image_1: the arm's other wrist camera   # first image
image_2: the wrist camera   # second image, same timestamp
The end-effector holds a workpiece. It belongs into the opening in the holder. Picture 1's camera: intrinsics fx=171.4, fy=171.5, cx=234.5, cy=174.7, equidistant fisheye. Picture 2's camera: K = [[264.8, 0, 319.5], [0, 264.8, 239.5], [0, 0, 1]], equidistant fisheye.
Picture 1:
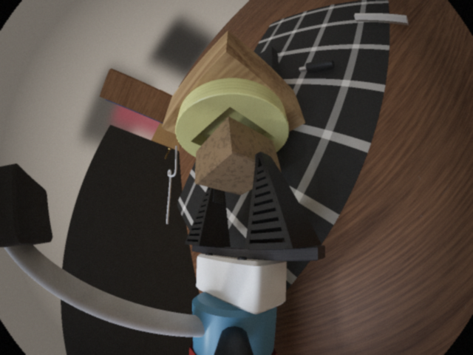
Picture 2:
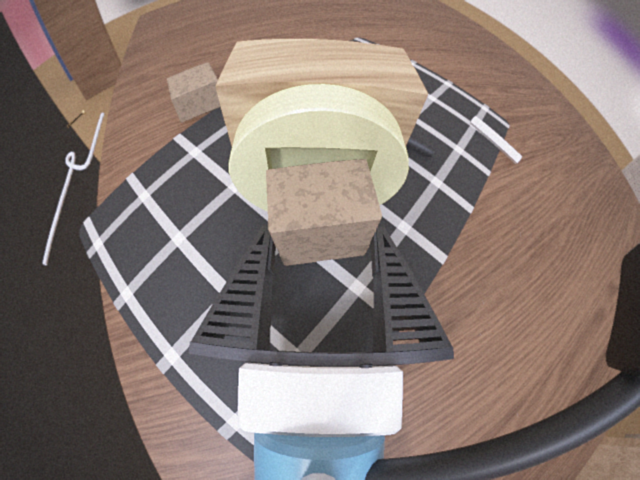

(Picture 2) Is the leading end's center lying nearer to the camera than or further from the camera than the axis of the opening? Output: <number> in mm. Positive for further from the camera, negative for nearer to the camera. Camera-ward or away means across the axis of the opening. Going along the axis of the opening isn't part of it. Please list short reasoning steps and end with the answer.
Picture 2: leading end at (317, 189), opening at (318, 180)
Picture 1: leading end at (234, 144), opening at (232, 139)
Let g be the gap along the axis, d the offset away from picture 2's camera, and s the offset to the right in picture 2
s ≈ -1.0 mm
In picture 2 it looks 4.5 mm out along the axis: 0.81 g + 0.59 d = 4.5
In picture 1 it looks 0.8 mm across the axis (right is positive): 0.79 d + 0.62 s = 0.8
Solving: g = 4.2 mm, d = 1.8 mm
So: 1.8
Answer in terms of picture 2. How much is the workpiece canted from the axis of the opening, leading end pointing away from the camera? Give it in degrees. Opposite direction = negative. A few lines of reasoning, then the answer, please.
If it were straight, the workpiece would be seen about 56° from end-on
It's seen about 57° from end-on
Its tail end leans 57 - 56 = 1° further from the camera, so its leading end points nearer to the camera
So: -1
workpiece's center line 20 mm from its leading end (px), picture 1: (236, 165)
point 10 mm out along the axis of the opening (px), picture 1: (232, 149)
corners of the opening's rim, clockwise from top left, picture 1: (190, 141), (230, 106), (276, 138), (234, 161)
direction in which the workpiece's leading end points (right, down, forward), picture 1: [-0.09, -0.86, 0.50]
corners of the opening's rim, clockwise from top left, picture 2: (264, 147), (378, 150), (357, 206), (274, 205)
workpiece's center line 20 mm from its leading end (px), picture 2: (322, 225)
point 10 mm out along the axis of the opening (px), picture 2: (319, 197)
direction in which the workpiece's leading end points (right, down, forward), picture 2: [-0.14, -0.91, 0.38]
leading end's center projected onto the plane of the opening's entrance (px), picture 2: (316, 183)
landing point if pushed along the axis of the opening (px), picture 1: (234, 140)
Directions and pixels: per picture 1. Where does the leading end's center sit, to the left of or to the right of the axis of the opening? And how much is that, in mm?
0.8 mm right
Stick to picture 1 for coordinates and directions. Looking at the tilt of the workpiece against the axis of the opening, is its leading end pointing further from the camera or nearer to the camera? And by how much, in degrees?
5° further
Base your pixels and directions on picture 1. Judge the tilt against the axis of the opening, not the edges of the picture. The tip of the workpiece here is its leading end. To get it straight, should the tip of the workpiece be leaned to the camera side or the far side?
Lean it 5° to the camera side.
